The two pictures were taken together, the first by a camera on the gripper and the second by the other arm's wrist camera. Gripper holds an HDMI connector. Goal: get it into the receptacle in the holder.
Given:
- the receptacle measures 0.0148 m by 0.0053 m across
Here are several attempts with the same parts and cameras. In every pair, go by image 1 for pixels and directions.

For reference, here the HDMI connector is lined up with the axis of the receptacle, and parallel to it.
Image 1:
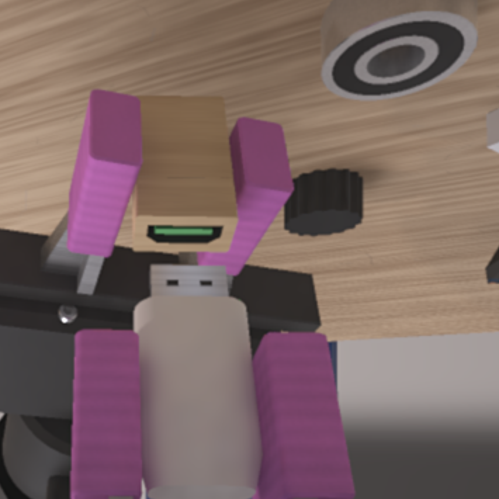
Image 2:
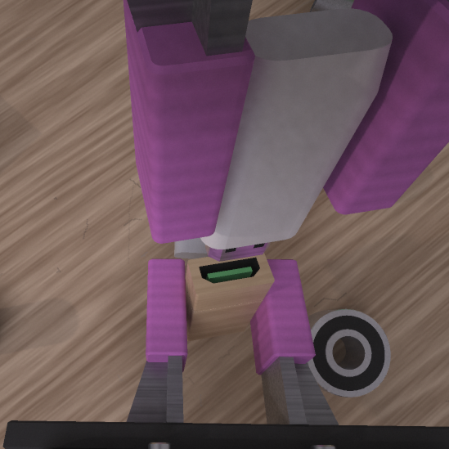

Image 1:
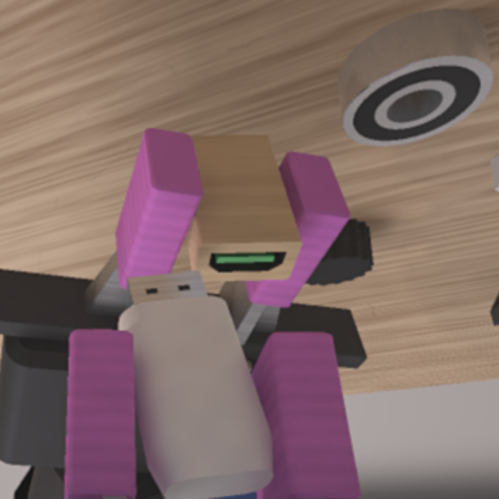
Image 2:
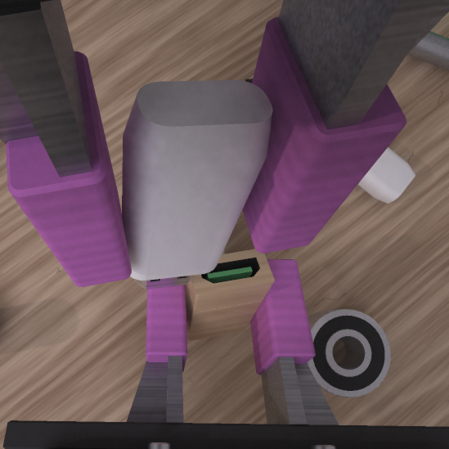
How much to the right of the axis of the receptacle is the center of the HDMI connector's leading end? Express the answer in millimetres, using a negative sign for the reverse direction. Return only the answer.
-16.4

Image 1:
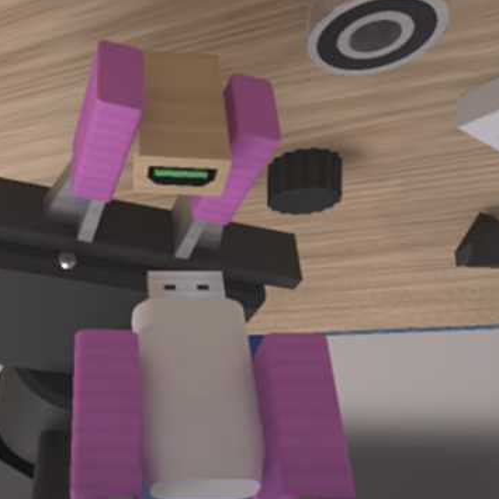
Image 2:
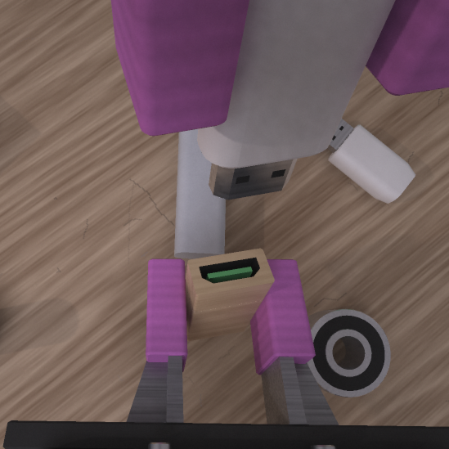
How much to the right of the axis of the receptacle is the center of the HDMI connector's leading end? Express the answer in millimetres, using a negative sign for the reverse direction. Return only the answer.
-1.0
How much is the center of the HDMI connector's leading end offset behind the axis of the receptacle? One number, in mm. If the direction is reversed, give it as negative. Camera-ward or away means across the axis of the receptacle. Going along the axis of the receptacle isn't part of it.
-1.3
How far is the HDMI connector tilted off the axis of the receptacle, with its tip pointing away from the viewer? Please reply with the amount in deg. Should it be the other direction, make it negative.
+5

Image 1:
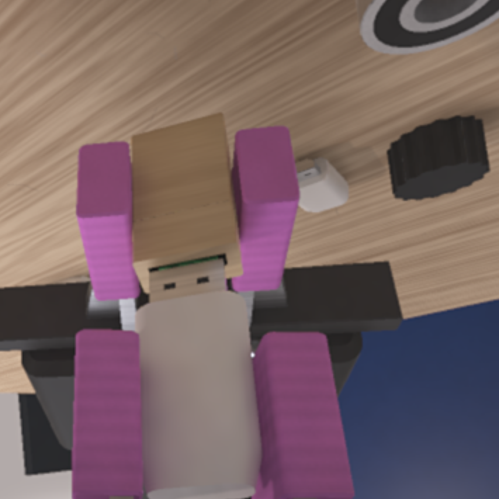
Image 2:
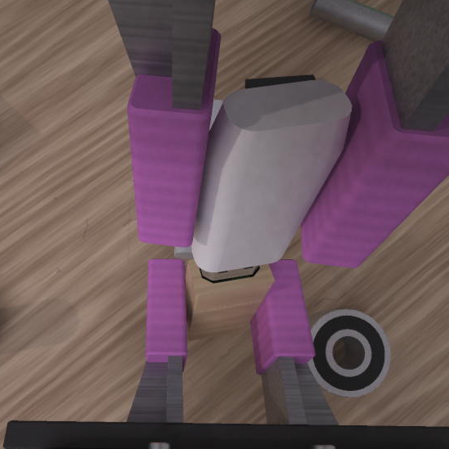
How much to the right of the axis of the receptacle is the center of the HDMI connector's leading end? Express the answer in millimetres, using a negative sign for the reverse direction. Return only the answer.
-0.2
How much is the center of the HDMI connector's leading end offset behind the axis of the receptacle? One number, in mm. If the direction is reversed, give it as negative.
+0.1
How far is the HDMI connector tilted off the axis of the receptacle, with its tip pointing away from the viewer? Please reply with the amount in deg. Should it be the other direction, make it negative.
0

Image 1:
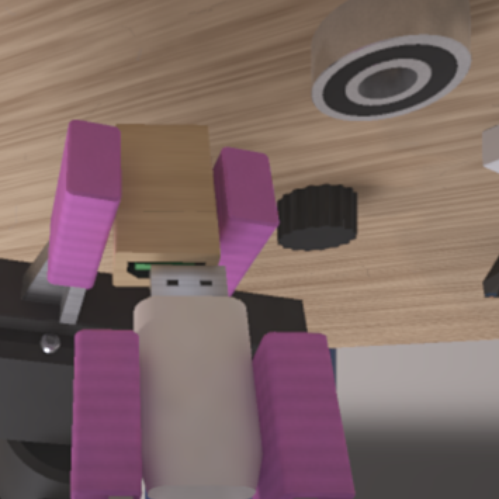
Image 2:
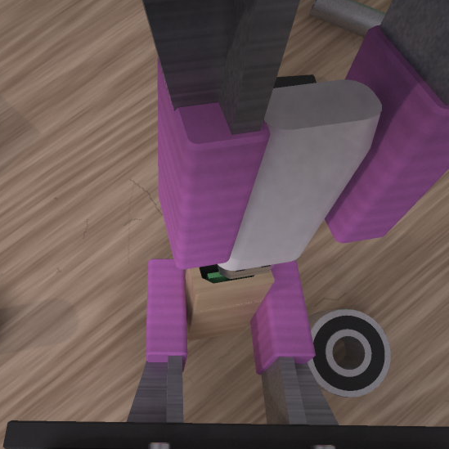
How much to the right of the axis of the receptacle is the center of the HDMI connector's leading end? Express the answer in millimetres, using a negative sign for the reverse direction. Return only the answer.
+4.0
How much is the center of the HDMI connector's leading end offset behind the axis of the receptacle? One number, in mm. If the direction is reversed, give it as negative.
+0.8
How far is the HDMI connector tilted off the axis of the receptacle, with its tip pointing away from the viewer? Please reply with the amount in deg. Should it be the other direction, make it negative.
0
